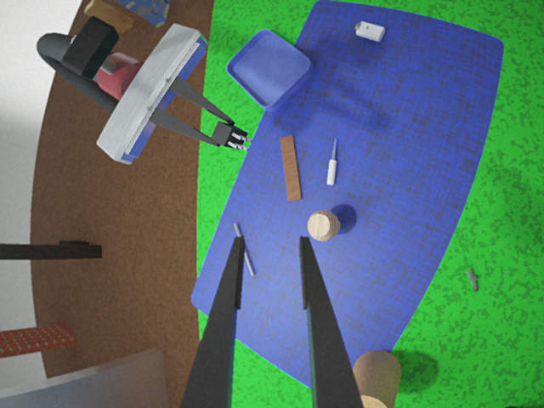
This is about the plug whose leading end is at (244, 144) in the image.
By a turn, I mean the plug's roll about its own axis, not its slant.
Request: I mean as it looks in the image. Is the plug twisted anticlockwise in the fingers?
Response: yes
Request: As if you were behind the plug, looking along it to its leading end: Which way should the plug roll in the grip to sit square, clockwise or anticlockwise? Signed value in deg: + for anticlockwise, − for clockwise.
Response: 14
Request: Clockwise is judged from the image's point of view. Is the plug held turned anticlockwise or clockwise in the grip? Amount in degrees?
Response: 14° anticlockwise
